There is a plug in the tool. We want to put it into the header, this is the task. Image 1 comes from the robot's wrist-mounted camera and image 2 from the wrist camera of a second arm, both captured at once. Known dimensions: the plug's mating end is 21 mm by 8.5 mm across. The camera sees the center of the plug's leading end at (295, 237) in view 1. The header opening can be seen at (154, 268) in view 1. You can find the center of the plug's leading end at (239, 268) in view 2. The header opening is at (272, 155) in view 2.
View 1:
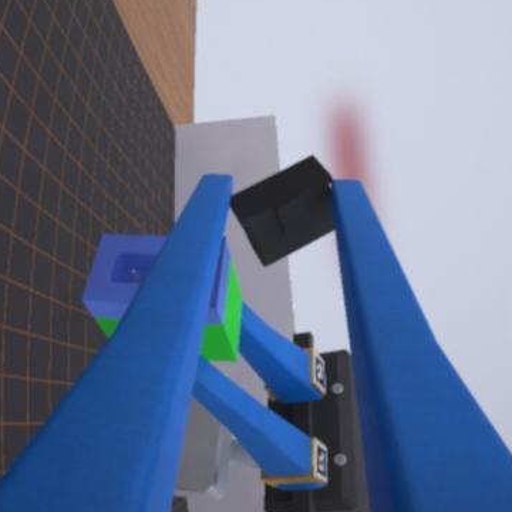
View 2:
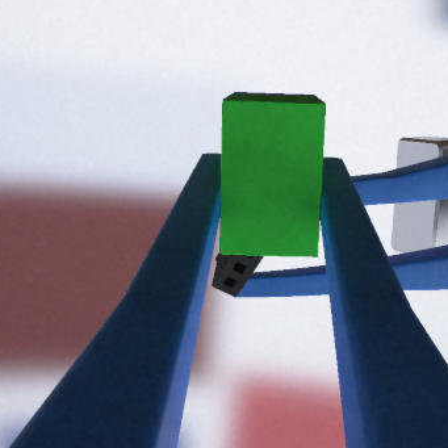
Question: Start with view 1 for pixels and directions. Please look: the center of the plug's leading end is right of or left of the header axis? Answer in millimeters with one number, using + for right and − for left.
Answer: 36

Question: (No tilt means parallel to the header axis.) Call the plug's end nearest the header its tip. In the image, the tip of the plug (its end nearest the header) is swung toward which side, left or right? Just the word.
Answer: right

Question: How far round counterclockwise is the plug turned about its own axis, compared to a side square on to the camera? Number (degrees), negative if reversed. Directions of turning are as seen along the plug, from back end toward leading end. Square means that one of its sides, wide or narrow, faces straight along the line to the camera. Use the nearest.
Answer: 12

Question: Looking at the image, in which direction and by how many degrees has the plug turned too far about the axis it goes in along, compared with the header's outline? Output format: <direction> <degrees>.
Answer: counterclockwise 27

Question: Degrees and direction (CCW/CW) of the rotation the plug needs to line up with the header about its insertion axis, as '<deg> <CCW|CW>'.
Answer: 27 CW

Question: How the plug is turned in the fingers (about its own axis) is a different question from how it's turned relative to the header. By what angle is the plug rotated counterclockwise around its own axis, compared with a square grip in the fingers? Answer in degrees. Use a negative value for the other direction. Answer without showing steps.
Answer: 27
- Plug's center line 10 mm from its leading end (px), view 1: (286, 210)
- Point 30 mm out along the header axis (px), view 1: (118, 184)
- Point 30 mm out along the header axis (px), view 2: (272, 138)
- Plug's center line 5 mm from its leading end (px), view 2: (240, 259)
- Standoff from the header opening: 2 mm
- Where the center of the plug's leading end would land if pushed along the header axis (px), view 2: (239, 271)
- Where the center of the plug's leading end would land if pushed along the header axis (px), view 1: (296, 242)
